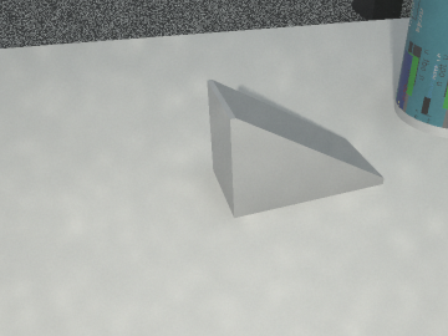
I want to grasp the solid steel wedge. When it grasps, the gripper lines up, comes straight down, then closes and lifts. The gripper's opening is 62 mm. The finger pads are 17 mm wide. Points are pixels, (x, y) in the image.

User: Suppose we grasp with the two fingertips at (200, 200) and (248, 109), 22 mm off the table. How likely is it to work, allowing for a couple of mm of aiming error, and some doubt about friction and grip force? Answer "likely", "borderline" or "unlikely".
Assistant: borderline
